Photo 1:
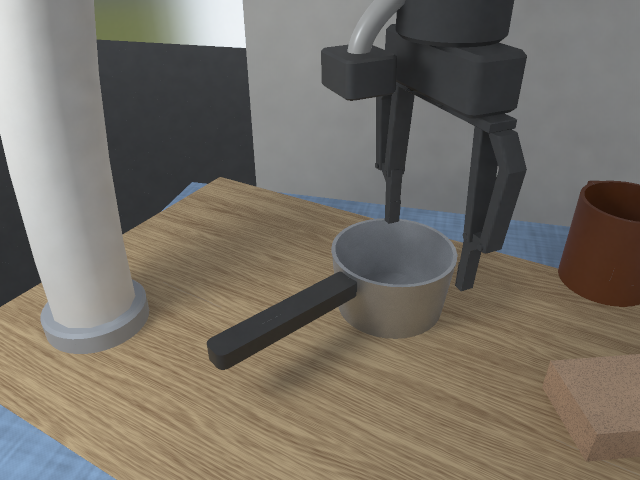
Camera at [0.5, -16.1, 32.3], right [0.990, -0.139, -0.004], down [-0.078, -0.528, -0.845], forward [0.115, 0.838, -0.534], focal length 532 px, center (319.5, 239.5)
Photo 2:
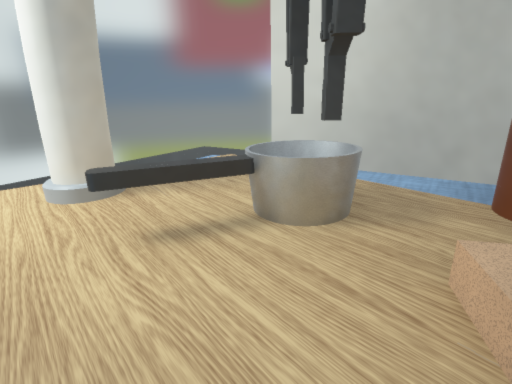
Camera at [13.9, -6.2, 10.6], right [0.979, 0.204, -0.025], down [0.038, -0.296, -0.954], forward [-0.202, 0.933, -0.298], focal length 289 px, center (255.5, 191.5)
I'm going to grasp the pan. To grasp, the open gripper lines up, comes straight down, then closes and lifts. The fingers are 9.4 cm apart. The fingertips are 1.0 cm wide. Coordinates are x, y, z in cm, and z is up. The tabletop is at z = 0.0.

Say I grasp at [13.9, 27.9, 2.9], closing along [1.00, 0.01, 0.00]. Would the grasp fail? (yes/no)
yes
